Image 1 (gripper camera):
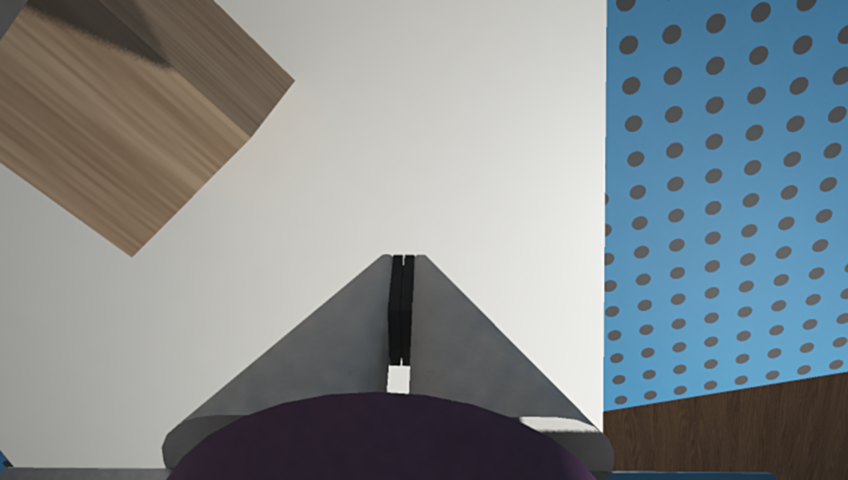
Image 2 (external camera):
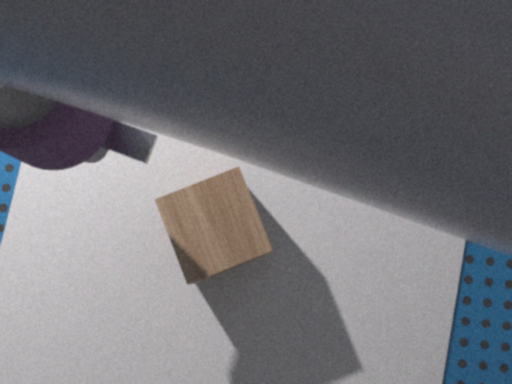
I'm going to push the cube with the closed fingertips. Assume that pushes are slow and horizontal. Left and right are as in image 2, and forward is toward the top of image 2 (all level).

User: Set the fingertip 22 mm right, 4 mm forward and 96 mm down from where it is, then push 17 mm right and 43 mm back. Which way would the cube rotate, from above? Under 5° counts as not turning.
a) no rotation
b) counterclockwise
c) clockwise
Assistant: b
